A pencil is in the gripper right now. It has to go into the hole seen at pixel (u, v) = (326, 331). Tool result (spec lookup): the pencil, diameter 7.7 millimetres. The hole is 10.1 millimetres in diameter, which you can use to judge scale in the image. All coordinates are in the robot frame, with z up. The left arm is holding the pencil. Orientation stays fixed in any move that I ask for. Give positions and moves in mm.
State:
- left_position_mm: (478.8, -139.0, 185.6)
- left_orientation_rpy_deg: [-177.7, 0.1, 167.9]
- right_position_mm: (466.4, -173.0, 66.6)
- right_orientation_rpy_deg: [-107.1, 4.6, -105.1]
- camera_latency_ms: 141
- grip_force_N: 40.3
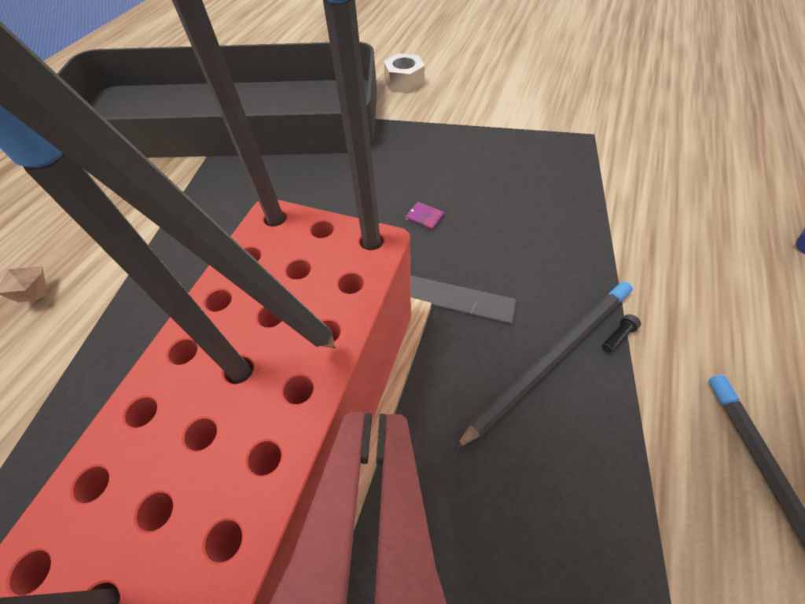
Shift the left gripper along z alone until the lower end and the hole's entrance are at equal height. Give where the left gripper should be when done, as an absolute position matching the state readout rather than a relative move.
(478.8, -139.0, 183.6)
